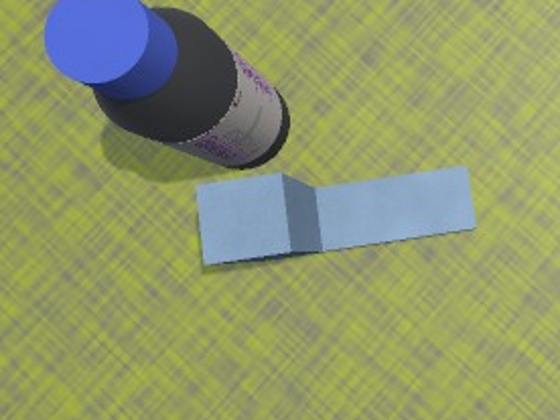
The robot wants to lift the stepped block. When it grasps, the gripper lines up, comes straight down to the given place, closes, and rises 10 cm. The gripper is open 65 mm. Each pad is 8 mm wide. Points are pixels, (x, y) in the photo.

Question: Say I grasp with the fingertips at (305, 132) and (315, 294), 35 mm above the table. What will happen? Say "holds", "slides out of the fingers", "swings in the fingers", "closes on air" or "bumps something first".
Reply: holds
